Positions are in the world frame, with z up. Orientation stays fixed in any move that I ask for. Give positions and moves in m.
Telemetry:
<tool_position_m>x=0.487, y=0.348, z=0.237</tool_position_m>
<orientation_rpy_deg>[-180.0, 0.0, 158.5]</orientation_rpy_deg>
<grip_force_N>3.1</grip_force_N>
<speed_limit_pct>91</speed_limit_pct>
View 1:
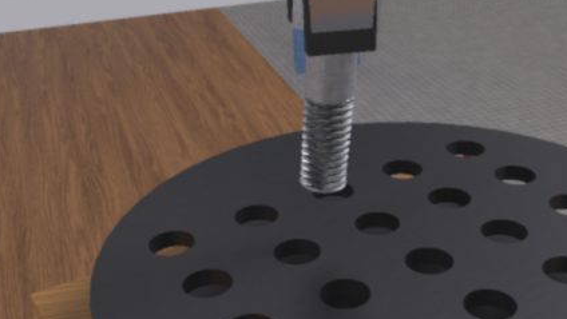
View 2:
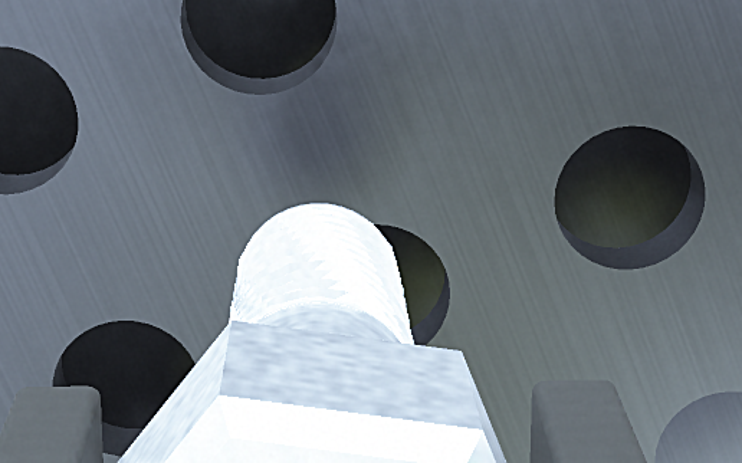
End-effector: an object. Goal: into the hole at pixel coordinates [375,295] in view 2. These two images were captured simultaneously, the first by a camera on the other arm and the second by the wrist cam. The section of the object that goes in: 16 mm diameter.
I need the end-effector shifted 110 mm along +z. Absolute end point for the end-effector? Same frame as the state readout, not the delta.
x=0.487, y=0.348, z=0.347
